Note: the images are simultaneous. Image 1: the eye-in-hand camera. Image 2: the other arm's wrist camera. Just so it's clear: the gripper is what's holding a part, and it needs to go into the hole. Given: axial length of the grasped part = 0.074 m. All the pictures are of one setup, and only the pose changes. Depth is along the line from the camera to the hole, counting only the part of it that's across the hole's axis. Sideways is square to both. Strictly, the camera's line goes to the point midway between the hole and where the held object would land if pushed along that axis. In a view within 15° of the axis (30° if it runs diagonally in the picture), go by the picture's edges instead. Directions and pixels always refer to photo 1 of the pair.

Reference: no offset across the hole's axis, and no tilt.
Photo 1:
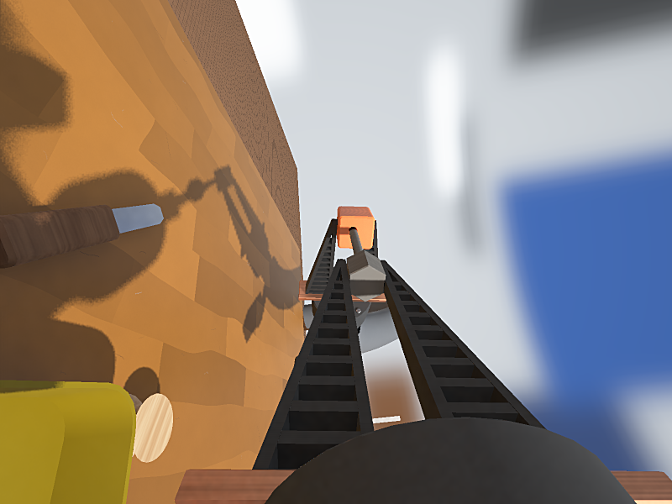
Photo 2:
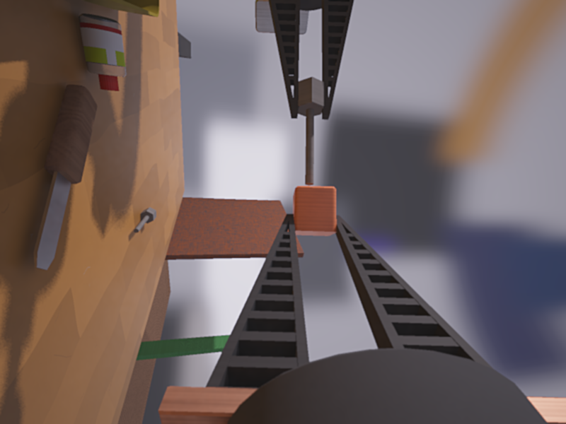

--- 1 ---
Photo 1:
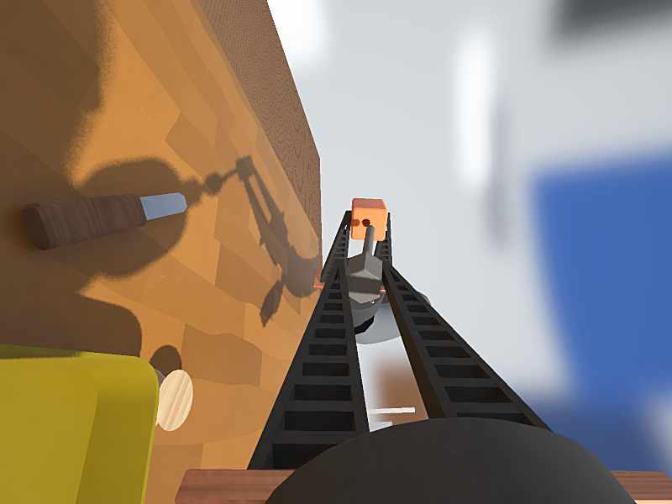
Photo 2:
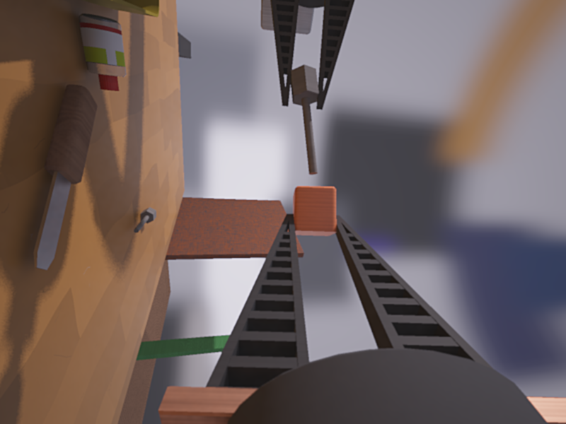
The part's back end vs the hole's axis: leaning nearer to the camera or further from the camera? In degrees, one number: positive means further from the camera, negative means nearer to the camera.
1

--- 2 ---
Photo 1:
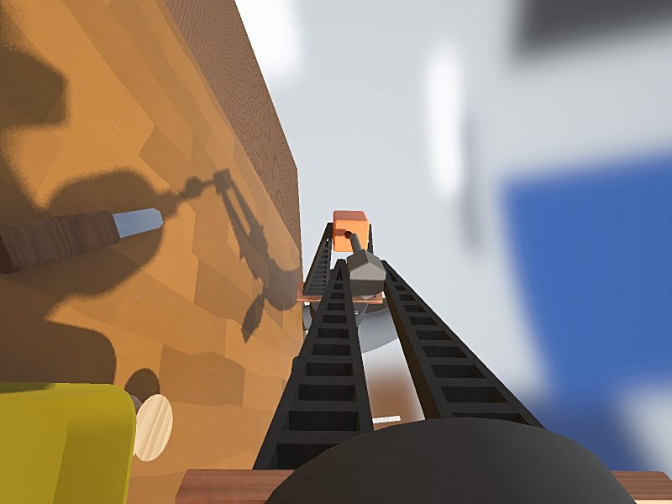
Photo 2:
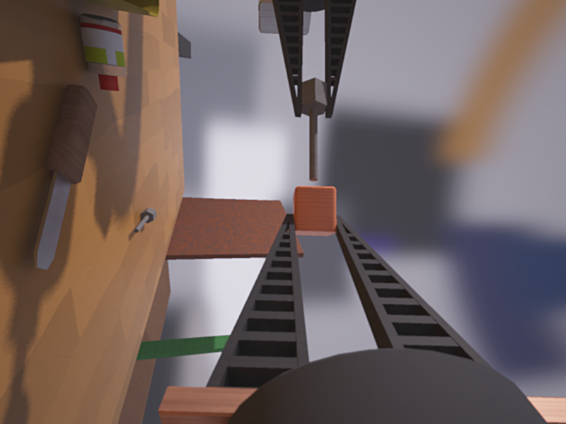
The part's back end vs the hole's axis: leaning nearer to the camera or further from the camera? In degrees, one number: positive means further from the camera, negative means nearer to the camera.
-3

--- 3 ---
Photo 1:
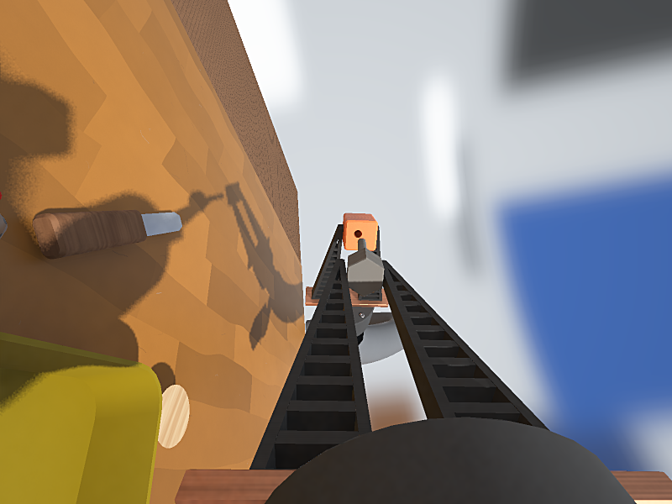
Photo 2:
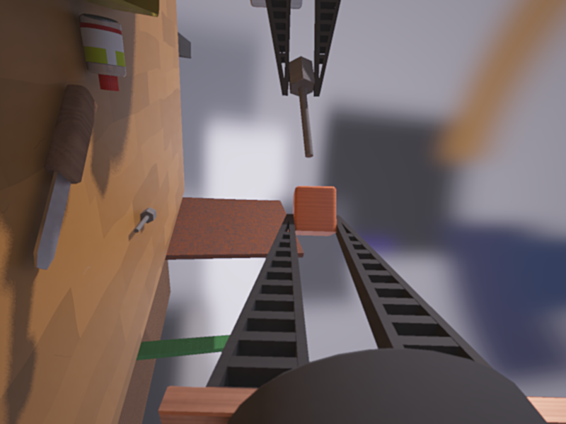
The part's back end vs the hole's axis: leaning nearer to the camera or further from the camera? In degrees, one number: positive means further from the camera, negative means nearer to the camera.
-5

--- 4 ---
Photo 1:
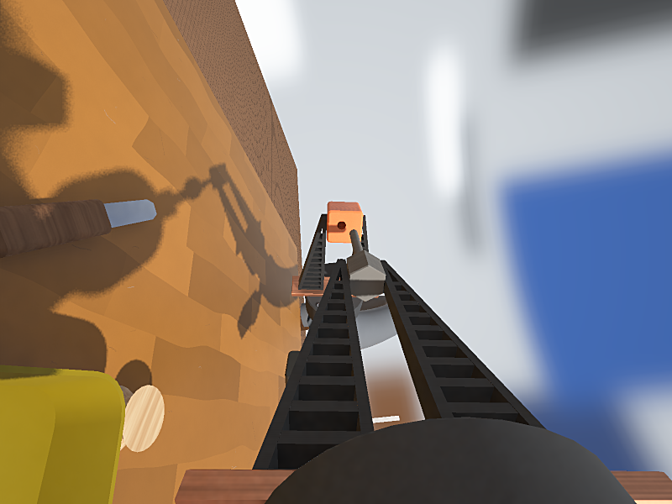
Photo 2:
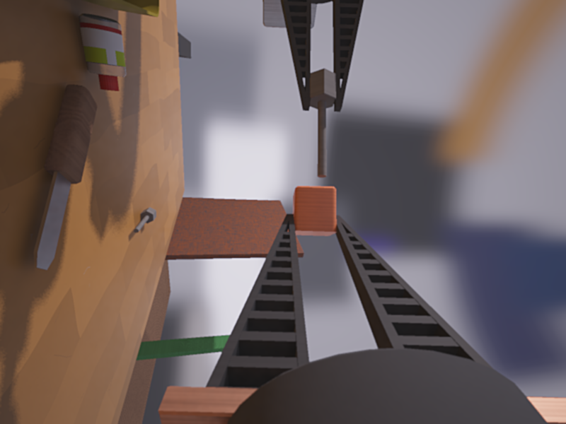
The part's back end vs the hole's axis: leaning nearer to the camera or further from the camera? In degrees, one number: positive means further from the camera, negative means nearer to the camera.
0

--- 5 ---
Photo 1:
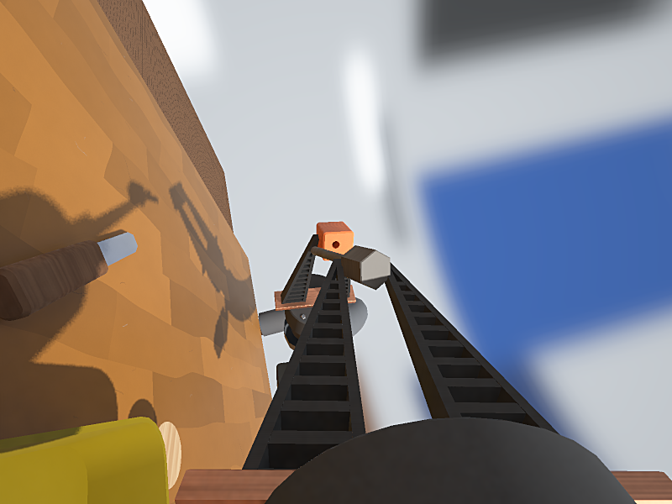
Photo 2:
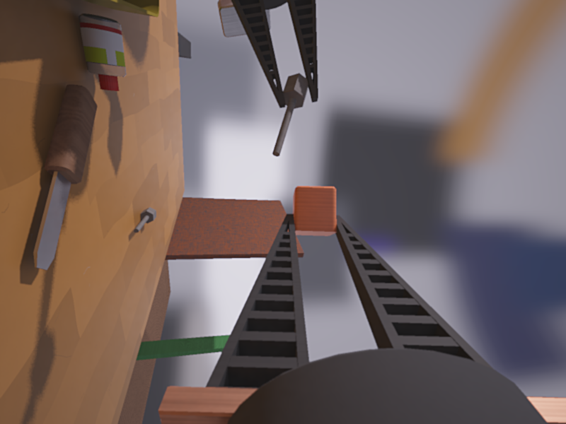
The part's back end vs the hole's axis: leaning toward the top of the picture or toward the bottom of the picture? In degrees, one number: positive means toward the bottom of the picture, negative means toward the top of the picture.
-13
